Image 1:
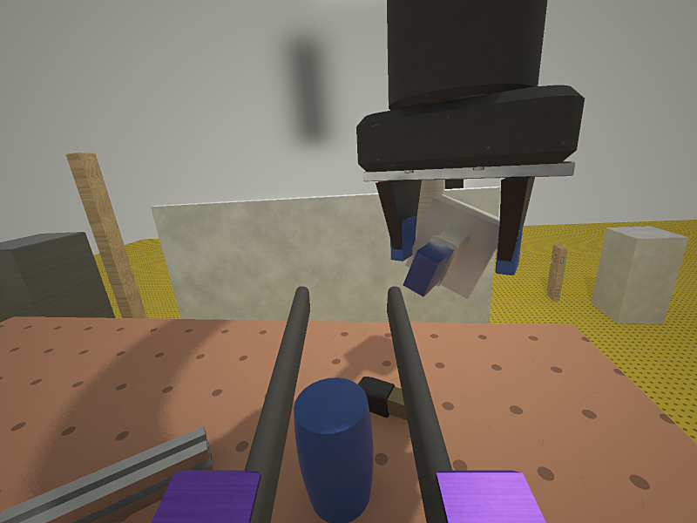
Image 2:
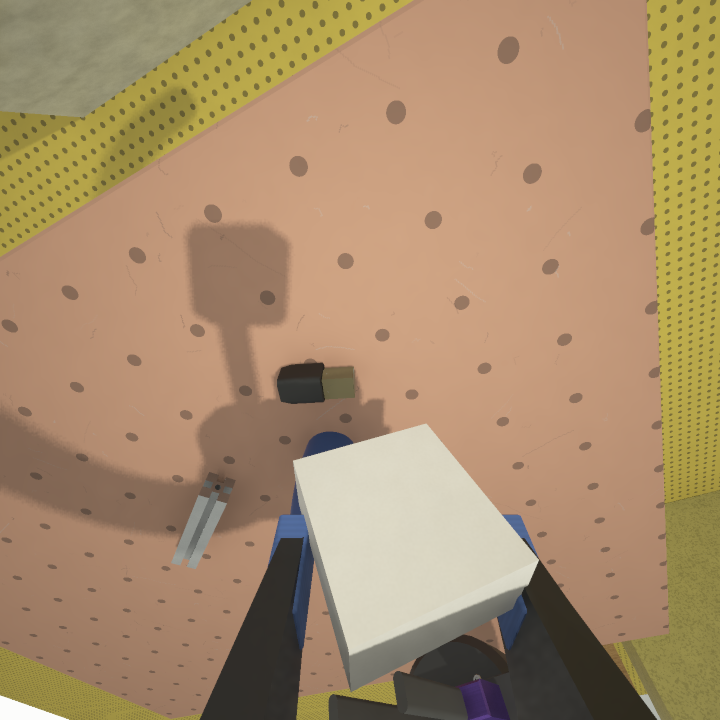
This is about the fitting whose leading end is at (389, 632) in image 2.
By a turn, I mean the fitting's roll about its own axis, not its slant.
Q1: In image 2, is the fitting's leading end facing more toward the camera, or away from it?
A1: Away
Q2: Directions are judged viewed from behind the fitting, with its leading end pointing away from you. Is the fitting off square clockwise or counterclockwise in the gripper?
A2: Counterclockwise
